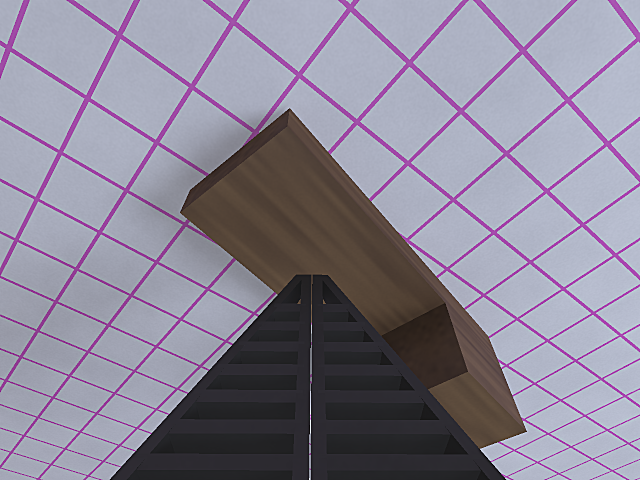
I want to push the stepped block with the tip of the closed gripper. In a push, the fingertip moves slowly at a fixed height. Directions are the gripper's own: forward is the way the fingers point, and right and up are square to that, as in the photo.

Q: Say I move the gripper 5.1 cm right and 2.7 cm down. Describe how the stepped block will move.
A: It slides, and turns clockwise by about 20° (seen from above).

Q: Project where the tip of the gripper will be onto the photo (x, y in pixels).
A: [484, 351]

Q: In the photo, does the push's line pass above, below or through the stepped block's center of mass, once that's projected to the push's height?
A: Above it
